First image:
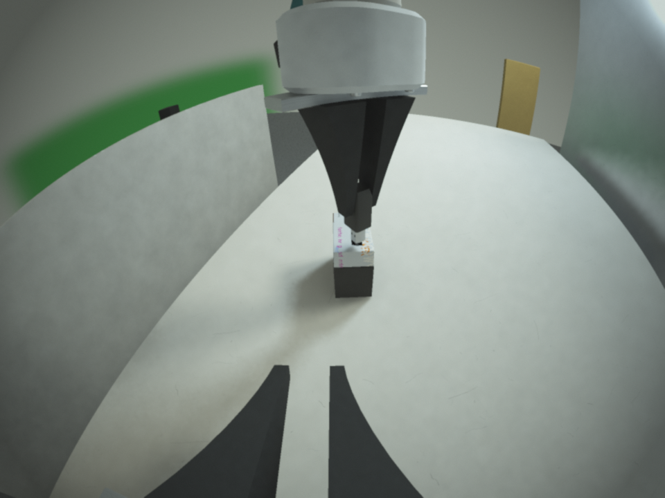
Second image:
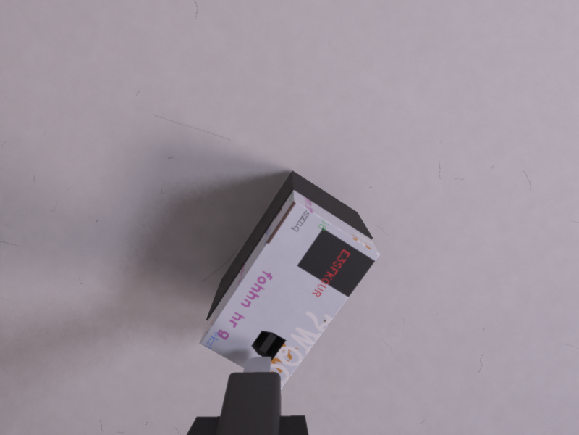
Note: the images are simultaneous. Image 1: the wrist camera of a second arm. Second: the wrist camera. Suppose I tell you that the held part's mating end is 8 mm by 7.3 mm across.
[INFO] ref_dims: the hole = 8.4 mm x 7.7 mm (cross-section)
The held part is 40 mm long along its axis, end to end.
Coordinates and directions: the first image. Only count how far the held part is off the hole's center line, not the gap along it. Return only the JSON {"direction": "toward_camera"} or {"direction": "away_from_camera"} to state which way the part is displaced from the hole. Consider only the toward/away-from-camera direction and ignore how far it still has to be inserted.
{"direction": "toward_camera"}
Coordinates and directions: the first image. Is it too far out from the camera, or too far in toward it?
Too far in toward the camera, 4.7 mm.
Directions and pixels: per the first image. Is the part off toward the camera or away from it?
toward
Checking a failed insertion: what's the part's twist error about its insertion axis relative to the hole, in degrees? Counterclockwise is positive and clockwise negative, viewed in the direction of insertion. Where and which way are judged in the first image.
33°
